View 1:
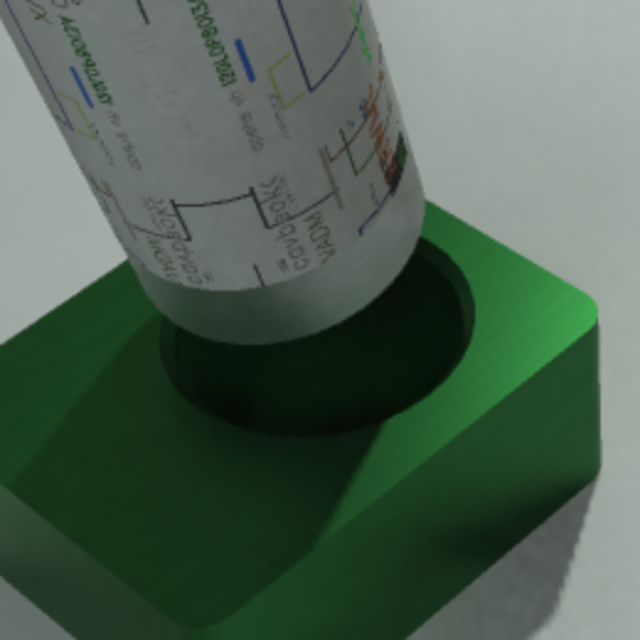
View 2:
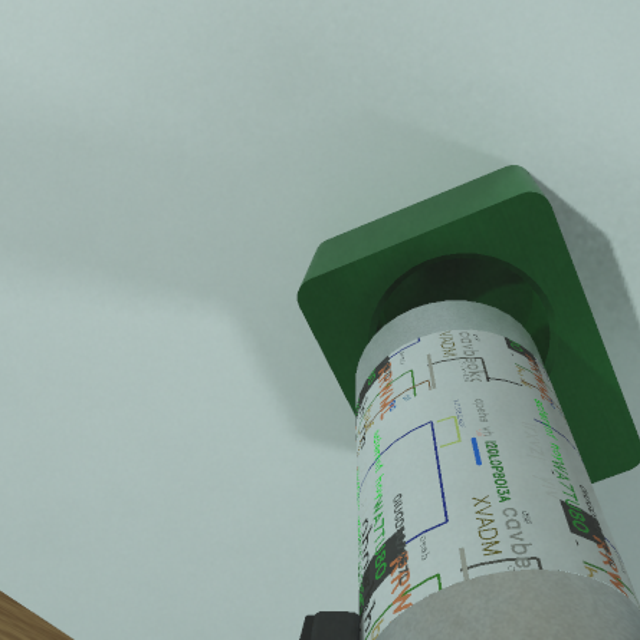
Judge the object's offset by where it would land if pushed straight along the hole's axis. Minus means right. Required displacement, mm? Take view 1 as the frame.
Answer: -3 mm
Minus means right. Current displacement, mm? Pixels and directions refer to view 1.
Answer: 3 mm
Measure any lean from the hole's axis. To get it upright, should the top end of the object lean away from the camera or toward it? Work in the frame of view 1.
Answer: away
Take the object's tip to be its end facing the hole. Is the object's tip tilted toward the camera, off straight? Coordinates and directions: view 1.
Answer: No.
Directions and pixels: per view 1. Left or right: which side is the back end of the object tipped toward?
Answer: Left
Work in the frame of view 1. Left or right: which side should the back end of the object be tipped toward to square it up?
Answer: Right
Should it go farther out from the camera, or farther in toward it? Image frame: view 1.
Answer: Farther in toward the camera, 4 mm.
